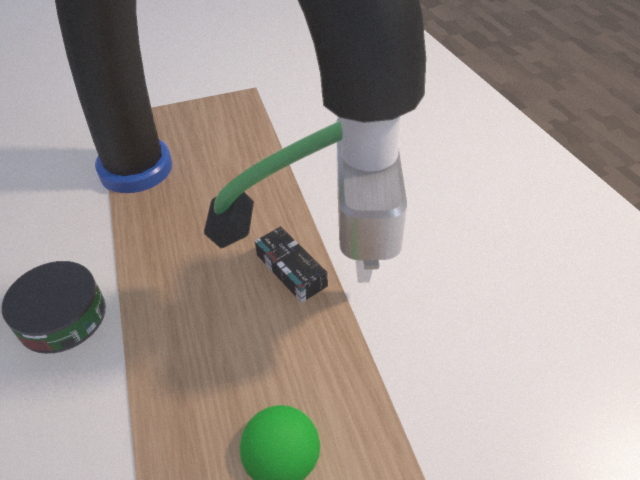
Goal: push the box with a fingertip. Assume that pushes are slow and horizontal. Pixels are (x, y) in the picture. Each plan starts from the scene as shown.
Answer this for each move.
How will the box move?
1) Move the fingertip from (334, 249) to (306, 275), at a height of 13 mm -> It slides, and turns clockwise by about 25° (seen from above).
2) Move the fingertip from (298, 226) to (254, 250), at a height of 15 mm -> It slides, and turns counterclockwise by about 45° (seen from above).
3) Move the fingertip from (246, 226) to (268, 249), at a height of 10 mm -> It slides along with almost no turn.
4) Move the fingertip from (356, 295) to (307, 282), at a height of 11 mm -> It slides, and turns clockwise by about 10° (seen from above).
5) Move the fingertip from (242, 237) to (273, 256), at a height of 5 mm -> It slides along with almost no turn.
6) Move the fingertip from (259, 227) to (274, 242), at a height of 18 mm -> It slides along with almost no turn.
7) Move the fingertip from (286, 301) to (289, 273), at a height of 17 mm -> It slides, and turns counterclockwise by about 15° (seen from above).
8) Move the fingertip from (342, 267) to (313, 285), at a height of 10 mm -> It slides, and turns clockwise by about 25° (seen from above).
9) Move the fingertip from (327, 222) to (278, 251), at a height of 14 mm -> It slides, and turns counterclockwise by about 30° (seen from above).
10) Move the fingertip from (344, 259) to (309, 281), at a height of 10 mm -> It slides, and turns clockwise by about 25° (seen from above).
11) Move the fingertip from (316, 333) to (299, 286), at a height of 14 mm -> It slides along with almost no turn.
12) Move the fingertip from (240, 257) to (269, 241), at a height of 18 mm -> It slides, and turns clockwise by about 20° (seen from above).
